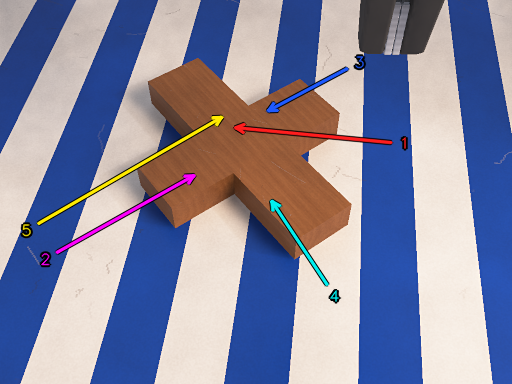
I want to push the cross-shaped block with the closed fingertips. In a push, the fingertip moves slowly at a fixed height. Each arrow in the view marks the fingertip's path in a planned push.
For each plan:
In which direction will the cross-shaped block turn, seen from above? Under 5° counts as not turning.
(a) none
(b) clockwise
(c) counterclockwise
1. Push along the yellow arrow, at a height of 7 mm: b
